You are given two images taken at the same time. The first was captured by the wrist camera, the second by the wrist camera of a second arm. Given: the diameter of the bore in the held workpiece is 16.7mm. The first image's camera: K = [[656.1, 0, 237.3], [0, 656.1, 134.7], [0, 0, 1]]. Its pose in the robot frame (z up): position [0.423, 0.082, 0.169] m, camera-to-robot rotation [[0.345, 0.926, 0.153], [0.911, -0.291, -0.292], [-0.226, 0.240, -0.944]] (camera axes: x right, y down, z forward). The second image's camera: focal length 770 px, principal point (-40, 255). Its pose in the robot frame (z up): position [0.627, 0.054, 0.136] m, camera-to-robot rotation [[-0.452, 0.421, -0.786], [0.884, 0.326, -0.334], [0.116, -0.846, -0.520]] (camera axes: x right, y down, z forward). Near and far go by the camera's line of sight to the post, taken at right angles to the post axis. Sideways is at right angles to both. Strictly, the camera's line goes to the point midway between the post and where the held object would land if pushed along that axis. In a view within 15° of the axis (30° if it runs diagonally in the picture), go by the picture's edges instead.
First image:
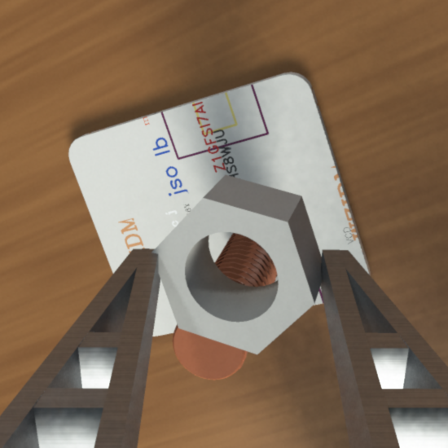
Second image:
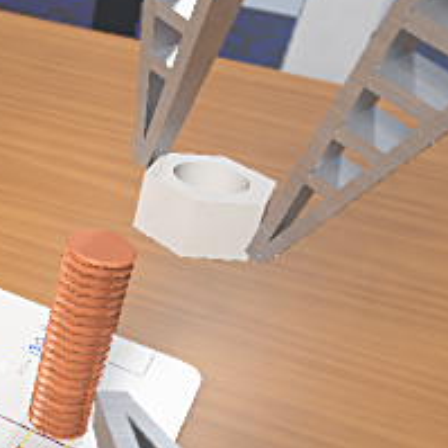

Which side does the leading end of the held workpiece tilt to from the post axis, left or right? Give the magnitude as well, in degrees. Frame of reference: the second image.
right, 2 deg

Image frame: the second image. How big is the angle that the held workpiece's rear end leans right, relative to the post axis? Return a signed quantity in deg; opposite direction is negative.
-2

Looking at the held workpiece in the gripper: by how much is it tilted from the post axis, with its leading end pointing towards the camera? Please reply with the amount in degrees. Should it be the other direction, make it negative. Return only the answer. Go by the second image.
1

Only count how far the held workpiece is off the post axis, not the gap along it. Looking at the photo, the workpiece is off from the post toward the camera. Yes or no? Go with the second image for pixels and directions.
No

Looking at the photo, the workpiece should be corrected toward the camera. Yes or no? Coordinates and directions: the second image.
Yes

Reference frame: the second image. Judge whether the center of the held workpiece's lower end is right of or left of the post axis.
right

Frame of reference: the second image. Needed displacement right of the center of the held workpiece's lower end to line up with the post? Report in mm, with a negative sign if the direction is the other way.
-19.0
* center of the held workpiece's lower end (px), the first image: (250, 246)
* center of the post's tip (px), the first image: (207, 347)
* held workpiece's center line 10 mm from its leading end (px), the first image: (236, 268)
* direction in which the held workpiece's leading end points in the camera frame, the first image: [0.26, -0.24, 0.94]
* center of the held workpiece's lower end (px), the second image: (196, 231)
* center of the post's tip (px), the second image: (101, 244)
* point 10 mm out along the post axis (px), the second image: (111, 204)
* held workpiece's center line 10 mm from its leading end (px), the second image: (207, 192)
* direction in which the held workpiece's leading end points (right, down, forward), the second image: [-0.09, 0.86, 0.49]
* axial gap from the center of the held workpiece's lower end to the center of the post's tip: 0.7 mm
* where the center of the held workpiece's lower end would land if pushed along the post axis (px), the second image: (195, 234)
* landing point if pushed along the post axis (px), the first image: (251, 244)
